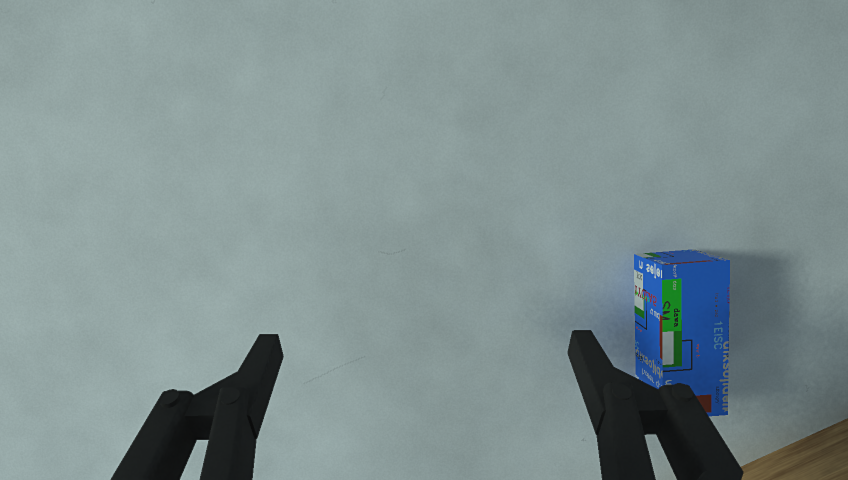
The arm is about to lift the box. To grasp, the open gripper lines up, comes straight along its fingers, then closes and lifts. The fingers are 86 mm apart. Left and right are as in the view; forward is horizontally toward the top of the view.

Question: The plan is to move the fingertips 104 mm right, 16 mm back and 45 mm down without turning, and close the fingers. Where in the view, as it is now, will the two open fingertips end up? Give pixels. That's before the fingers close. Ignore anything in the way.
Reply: [577, 342] and [793, 339]

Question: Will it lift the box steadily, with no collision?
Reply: Yes

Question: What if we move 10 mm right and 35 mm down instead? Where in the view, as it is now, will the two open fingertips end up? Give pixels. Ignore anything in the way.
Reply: [336, 310] and [568, 308]
